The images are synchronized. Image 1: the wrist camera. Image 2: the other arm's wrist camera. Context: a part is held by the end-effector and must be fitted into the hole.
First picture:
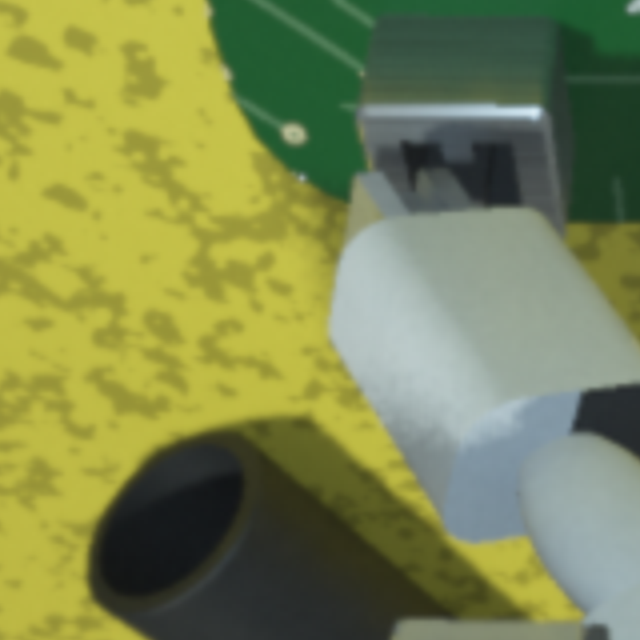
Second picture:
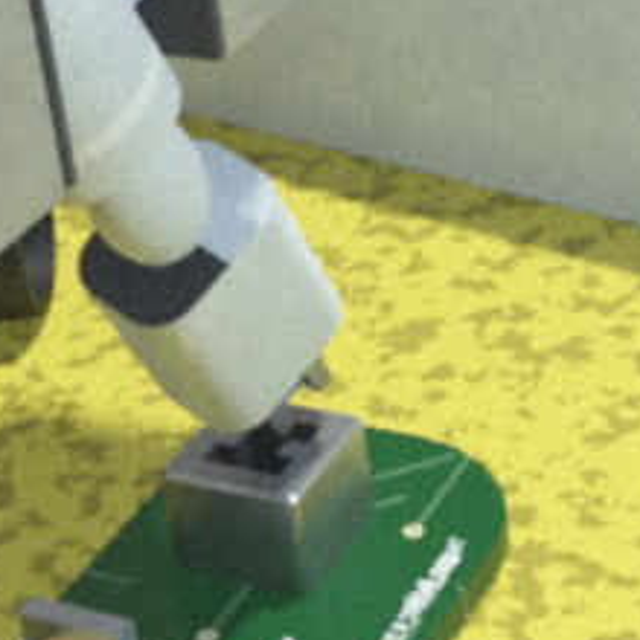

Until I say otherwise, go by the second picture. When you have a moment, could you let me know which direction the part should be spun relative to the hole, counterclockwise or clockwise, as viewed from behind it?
Counterclockwise
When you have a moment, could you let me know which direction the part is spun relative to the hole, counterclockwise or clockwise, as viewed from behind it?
Clockwise
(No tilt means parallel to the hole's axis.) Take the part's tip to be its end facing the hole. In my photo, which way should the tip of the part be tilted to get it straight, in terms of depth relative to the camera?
Toward the camera
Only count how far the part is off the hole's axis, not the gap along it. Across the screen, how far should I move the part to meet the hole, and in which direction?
2.1 mm to the left
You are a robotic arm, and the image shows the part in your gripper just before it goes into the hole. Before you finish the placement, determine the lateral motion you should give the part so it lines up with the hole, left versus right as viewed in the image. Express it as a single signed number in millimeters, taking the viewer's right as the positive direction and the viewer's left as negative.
-2.1 mm
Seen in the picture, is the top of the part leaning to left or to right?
left
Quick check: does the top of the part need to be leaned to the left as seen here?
No.
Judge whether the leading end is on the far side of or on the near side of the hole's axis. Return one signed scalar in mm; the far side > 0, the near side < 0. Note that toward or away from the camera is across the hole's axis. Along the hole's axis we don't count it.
3.7
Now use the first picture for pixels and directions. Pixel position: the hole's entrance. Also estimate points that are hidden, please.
(464, 182)
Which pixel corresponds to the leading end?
(393, 210)
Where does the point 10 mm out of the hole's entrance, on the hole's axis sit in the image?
(446, 300)
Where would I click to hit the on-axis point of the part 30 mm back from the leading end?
(611, 531)
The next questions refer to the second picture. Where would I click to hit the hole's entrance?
(261, 442)
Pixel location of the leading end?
(280, 388)
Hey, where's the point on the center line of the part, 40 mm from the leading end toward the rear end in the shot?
(93, 109)
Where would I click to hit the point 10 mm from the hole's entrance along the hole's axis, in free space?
(243, 330)
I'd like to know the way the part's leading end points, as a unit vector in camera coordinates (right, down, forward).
[0.31, 0.56, 0.77]
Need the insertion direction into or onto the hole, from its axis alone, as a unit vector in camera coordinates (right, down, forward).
[0.14, 0.90, 0.41]
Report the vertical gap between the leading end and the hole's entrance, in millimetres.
2.1 mm
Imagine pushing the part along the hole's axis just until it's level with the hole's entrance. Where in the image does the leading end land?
(284, 412)
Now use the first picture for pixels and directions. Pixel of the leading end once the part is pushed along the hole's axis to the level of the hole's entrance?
(397, 185)
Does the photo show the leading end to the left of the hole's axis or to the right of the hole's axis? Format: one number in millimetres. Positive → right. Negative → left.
-4.0
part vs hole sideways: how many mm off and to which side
4.0 mm, left
